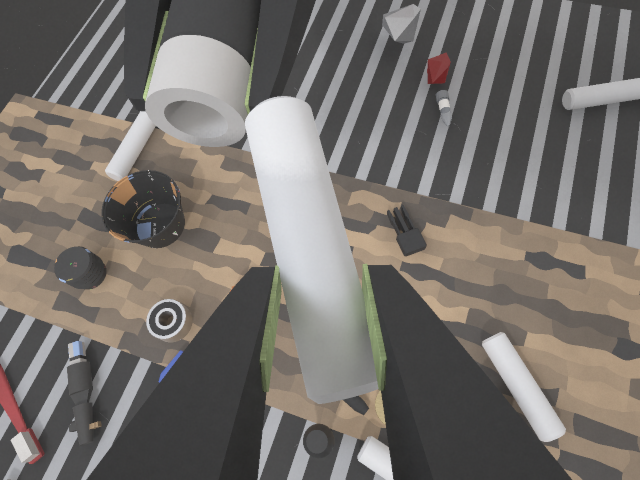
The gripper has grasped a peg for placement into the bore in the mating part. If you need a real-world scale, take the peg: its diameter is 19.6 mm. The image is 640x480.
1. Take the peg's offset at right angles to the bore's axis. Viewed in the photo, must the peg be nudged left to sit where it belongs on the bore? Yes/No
Yes

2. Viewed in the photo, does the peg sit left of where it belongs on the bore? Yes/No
No

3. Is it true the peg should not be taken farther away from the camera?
No

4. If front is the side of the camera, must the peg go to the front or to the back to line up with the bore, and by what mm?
To the back, 18.3 mm.

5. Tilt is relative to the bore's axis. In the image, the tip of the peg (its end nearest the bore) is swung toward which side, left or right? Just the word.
left
